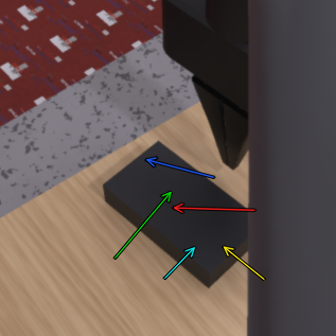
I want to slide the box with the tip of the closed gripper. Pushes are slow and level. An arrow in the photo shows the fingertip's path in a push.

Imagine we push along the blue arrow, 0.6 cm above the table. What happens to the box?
It slides, and turns counterclockwise by about 15° (seen from above).
